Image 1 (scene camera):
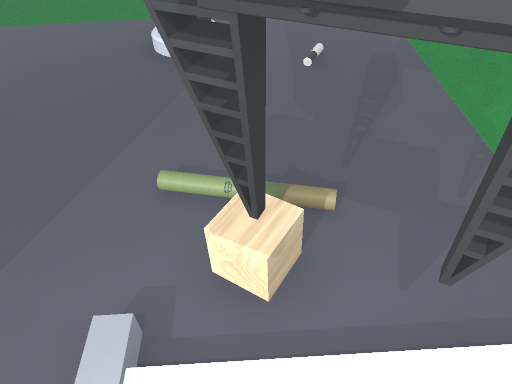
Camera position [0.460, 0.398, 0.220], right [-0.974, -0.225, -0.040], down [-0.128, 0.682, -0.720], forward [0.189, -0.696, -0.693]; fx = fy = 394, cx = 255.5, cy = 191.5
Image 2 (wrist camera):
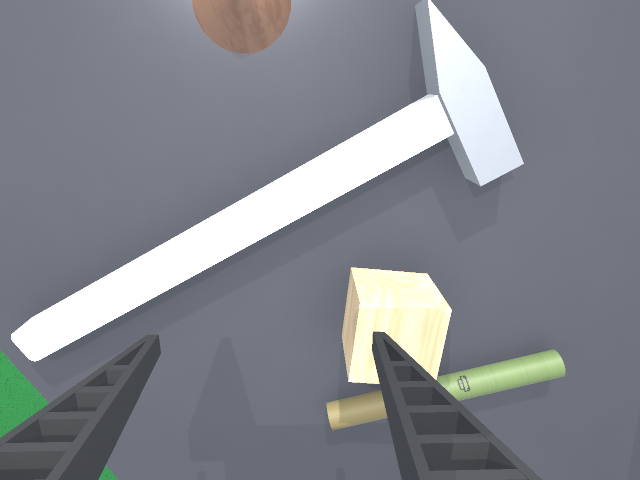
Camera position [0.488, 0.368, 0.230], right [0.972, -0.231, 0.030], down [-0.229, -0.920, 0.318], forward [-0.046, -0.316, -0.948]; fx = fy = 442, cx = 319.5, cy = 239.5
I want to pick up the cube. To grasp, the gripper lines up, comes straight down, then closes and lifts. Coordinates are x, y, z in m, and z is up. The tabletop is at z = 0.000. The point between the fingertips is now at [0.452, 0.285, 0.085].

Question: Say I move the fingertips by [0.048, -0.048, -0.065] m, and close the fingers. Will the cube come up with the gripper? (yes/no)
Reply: yes
